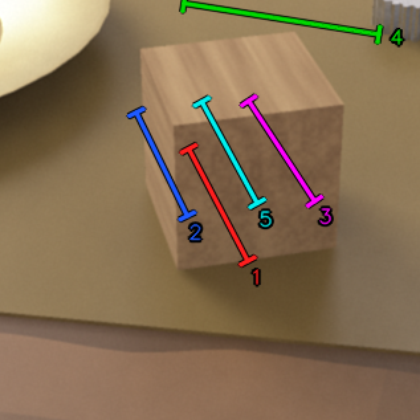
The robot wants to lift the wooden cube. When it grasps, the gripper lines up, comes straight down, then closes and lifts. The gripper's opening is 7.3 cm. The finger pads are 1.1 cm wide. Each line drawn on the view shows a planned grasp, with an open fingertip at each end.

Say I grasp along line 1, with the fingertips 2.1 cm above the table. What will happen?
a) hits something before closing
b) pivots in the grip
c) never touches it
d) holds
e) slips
a
